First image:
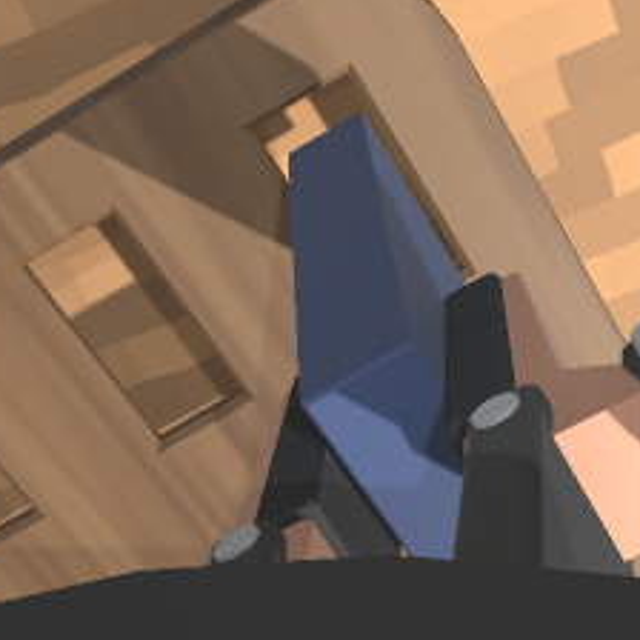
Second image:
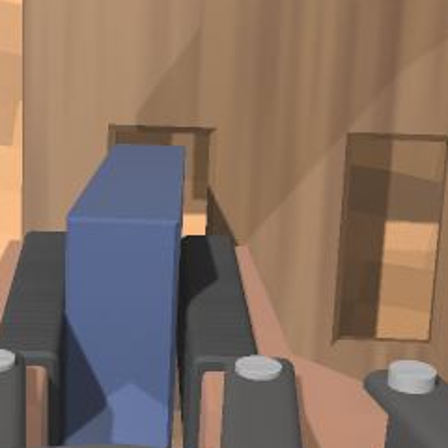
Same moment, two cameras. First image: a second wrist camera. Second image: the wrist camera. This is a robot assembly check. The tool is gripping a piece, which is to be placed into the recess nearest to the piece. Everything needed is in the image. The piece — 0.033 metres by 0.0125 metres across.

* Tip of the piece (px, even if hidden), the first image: [380, 221]
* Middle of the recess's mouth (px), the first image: [362, 204]
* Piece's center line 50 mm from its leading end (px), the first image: [411, 367]
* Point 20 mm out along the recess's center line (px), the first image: [371, 250]
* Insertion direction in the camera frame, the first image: [-0.10, -0.47, 0.88]
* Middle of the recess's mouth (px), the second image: [159, 235]
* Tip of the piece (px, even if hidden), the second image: [147, 237]
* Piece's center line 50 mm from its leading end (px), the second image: [132, 302]
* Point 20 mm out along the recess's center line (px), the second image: [155, 257]
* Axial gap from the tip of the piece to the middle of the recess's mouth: 7.9 mm
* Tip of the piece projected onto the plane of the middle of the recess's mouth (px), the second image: [148, 229]
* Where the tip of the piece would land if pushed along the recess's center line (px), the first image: [376, 203]

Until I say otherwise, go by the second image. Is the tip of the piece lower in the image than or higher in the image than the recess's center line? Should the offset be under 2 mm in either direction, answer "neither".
neither
